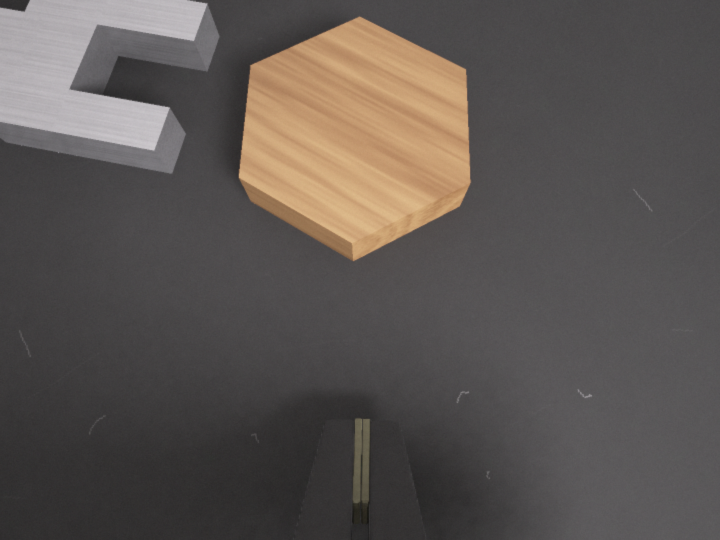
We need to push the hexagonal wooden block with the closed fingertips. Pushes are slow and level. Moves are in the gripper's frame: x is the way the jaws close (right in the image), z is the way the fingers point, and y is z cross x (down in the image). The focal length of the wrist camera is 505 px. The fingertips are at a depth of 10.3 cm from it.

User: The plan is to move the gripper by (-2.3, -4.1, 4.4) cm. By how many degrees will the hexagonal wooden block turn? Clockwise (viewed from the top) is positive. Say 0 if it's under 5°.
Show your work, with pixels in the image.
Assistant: The push goes from (362, 429) to (270, 163).
In the image, it goes mostly up.
The center of mass is at (356, 136).
The push's line passes left of the center of mass.
Pushing up, left of the center of mass, turns it clockwise.
Answer: 21
